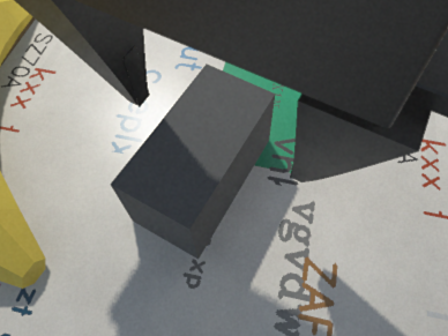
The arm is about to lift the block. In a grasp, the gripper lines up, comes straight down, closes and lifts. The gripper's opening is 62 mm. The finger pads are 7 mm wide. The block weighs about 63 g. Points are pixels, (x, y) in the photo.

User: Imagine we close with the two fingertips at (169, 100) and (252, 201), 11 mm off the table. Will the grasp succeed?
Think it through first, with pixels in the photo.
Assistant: Way in: clear.
The fingers overlap it by 25 mm from their tips.
Width at the pads: 39 mm
Once gripped, the pads press on it about 5° from head-on.
Weight: about 63 g
Center of mass: (202, 158), 7 mm horizontally from the middle of where it's gripped
The pads can hold that.
Answer: Yes
